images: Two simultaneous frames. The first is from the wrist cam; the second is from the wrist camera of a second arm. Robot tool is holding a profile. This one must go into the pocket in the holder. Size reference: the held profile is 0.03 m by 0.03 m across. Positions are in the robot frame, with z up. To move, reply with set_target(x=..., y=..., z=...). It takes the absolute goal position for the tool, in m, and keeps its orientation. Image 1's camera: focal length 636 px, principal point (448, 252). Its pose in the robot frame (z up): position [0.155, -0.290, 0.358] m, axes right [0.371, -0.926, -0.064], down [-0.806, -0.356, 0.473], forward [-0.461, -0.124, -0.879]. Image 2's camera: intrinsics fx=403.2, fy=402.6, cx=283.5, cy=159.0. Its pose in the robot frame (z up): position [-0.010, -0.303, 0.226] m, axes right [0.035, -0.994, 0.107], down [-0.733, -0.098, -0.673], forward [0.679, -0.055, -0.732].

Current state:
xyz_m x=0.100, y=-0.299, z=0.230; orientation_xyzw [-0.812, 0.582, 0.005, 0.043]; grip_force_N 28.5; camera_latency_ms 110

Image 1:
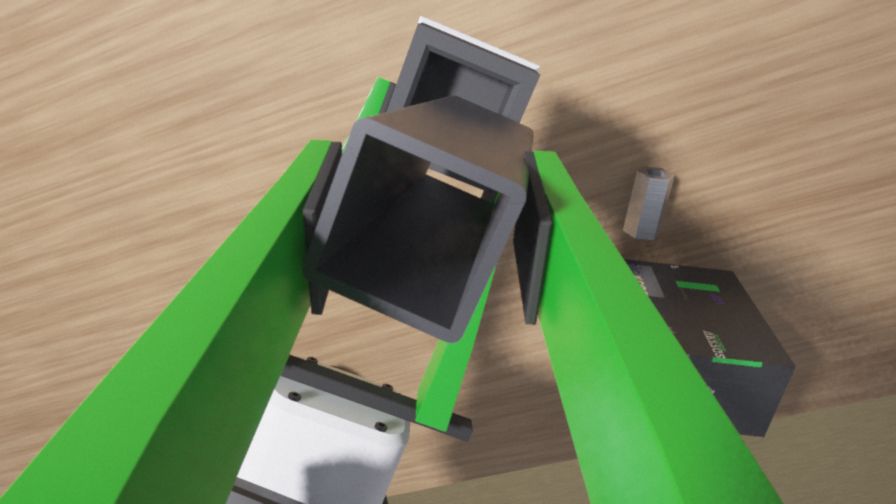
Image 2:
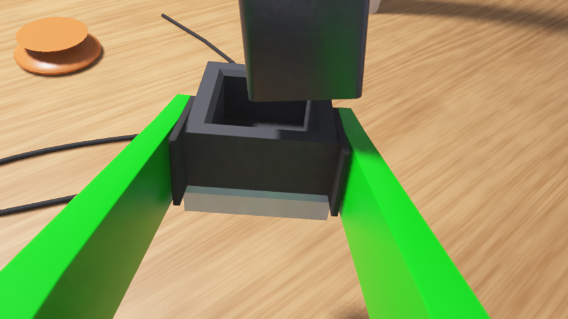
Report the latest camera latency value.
110 ms

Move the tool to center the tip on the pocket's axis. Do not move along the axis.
set_target(x=0.108, y=-0.288, z=0.229)

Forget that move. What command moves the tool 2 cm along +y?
set_target(x=0.100, y=-0.279, z=0.230)
